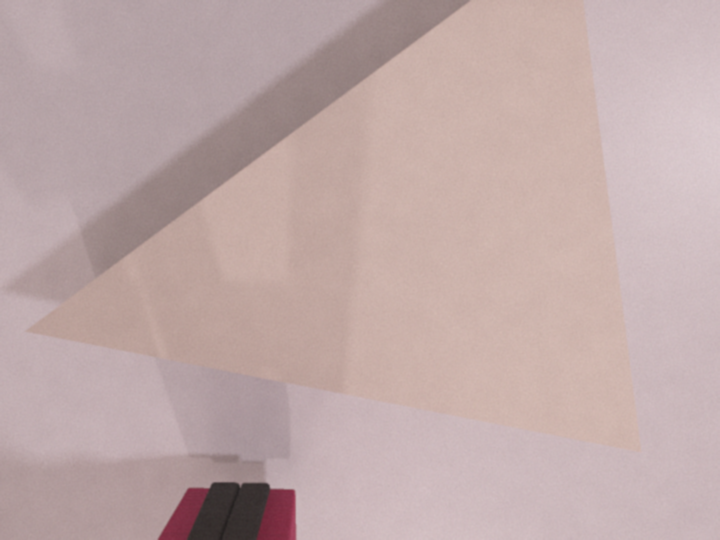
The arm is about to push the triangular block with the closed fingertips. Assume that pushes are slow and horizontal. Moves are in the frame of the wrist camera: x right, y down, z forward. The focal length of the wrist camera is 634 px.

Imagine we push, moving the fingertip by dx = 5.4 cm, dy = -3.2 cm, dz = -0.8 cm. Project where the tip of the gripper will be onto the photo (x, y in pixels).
(538, 353)

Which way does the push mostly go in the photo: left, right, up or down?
right

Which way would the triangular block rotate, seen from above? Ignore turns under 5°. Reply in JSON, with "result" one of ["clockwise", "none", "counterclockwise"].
{"result": "counterclockwise"}
